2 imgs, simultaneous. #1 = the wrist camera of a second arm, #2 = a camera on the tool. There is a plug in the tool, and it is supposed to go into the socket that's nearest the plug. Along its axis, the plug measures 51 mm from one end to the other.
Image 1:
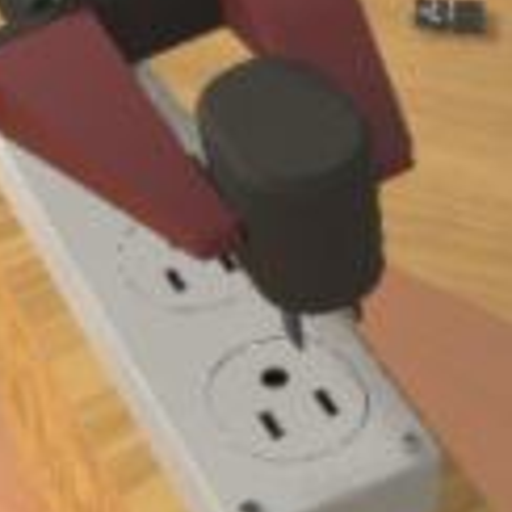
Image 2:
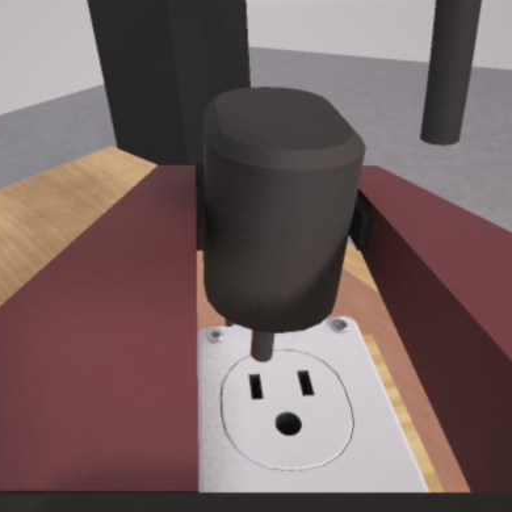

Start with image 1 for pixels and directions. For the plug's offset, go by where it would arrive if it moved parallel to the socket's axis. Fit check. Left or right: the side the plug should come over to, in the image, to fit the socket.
Left
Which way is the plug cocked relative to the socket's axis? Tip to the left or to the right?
Right
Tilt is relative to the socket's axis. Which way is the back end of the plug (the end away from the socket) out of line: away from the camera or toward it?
Toward it
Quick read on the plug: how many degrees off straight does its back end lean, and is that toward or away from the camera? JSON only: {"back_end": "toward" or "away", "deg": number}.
{"back_end": "toward", "deg": 3}
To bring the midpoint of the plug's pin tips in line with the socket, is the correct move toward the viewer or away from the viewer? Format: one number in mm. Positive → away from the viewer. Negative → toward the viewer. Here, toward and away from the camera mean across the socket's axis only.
-2.4
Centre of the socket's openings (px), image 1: (287, 396)
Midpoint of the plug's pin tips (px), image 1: (311, 310)
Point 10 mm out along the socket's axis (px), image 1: (287, 364)
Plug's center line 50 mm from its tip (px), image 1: (282, 119)
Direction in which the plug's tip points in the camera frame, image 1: [0.14, 0.59, 0.79]
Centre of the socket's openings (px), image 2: (284, 401)
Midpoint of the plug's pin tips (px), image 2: (257, 334)
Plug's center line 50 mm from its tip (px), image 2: (277, 120)
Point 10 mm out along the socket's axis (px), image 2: (283, 374)
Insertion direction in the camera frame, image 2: [0.11, 0.87, 0.48]
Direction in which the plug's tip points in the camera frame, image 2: [0.00, 0.88, 0.48]
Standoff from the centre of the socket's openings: 23.2 mm
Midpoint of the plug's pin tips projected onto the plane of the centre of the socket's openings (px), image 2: (261, 403)
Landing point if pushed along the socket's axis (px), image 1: (311, 387)
